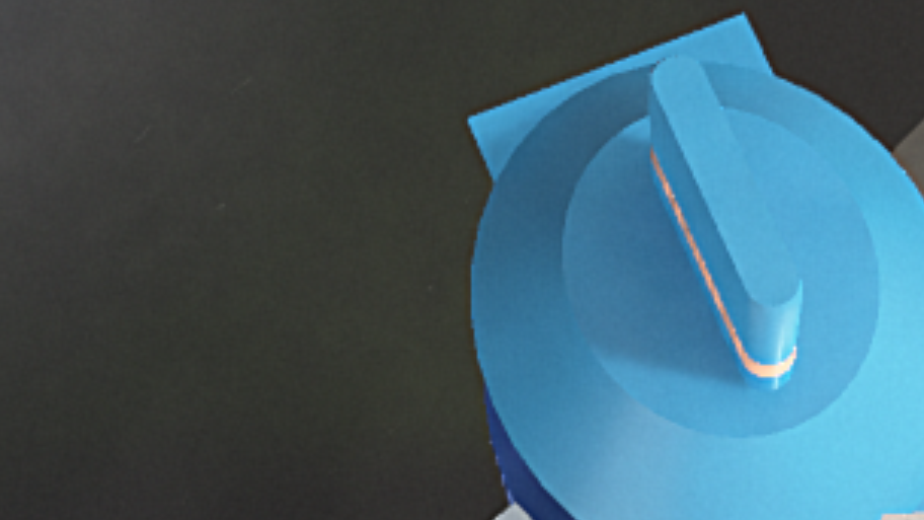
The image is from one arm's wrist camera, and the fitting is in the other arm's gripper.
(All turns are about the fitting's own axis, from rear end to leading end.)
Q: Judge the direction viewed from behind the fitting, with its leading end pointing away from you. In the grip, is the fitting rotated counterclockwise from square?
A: Yes

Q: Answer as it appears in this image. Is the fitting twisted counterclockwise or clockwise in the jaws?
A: Clockwise

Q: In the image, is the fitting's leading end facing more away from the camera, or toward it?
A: Toward

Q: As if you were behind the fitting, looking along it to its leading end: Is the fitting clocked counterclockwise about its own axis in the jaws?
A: Yes

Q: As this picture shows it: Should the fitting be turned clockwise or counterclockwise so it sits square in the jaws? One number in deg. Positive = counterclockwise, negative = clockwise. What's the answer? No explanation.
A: 18
